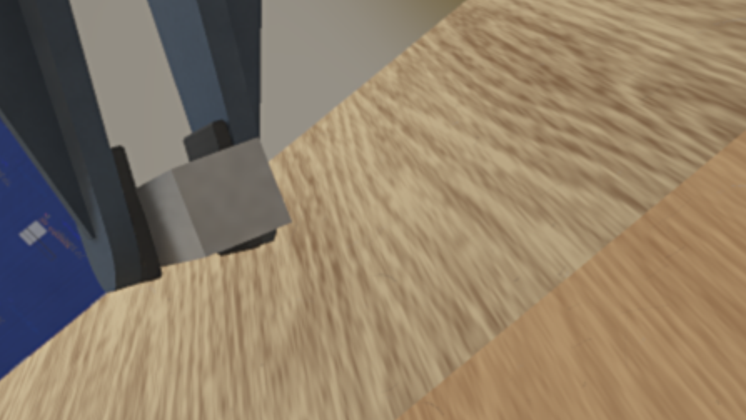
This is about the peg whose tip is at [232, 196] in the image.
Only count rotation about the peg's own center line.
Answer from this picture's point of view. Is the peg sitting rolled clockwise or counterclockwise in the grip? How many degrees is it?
4.8° counterclockwise
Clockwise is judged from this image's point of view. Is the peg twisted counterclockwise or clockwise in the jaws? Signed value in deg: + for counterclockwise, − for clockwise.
+4.8
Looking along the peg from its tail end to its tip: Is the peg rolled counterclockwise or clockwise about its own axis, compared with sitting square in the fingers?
clockwise
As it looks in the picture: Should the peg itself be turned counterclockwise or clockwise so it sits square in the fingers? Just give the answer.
clockwise
